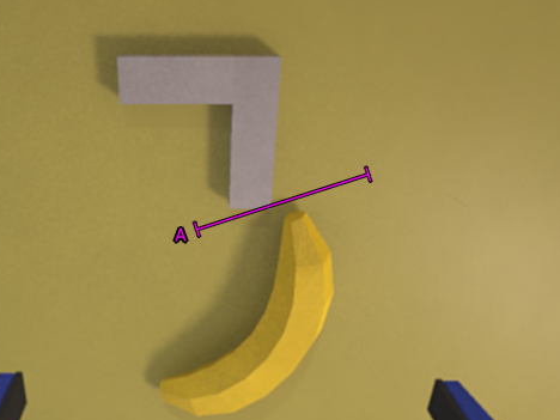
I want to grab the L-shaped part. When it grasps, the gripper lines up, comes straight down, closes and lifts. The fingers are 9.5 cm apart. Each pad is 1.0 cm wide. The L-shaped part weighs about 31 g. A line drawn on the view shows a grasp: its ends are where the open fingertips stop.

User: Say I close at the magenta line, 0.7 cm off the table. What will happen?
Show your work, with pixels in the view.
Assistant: Open fingertips: (196, 229) and (368, 174)
Way in: clear.
The fingers overlap it by 0.5 cm from their tips.
They only catch its edge, so the first finger pushes it aside.
Answer: A finger catches its edge, and pushes it aside.
